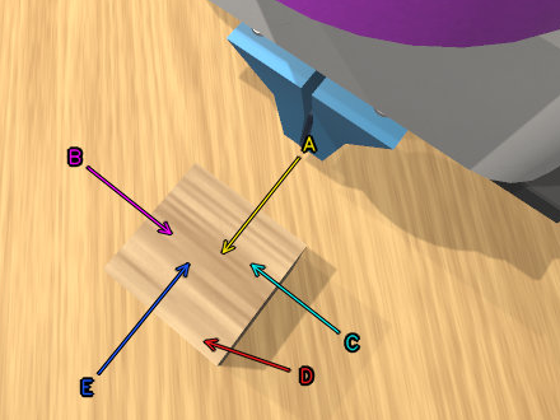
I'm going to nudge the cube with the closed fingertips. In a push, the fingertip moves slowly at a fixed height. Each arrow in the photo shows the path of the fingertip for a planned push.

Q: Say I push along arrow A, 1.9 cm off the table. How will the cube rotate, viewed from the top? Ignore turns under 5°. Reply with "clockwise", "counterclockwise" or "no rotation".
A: no rotation
